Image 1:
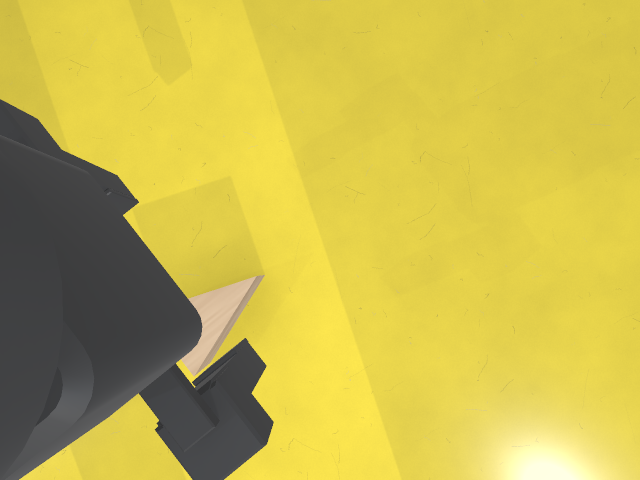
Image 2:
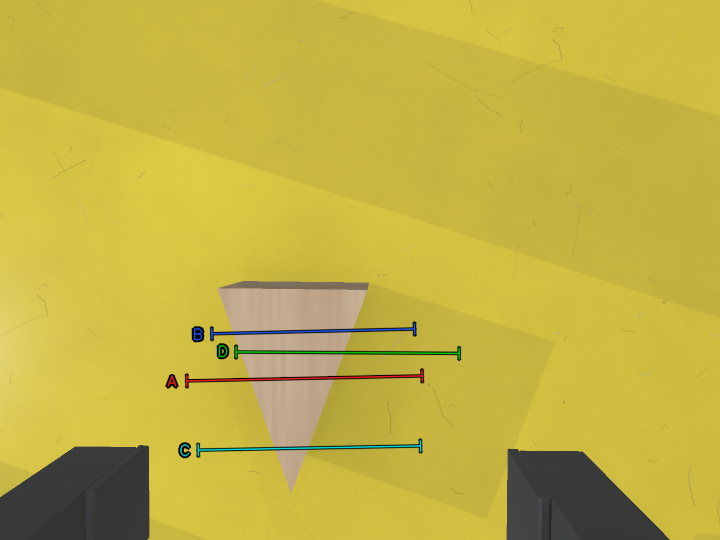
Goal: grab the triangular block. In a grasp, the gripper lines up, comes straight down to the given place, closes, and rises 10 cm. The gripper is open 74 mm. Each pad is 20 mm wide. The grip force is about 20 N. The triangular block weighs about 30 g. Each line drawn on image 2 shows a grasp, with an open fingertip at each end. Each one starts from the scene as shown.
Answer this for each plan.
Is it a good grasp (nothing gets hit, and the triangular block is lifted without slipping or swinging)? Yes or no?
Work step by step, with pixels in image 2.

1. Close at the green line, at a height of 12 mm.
Open fingertips: [236, 352] and [459, 353]
Way in: clear.
The fingers overlap it by 25 mm from their tips.
Width at the pads: 34 mm
Once gripped, the pads press on it about 20° from head-on.
Weight: about 30 g
Center of mass: [299, 347], 2 mm horizontally from the middle of where it's gripped
The pads can hold that.
Answer: Yes

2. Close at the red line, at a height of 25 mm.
Open fingertips: [186, 380] and [422, 375]
Way in: clear.
The fingers overlap it by 12 mm from their tips.
Width at the pads: 29 mm
Once gripped, the pads press on it about 20° from head-on.
Weight: about 30 g
Center of mass: [299, 347], 8 mm horizontally from the middle of where it's gripped
The pads can hold that.
Answer: Yes
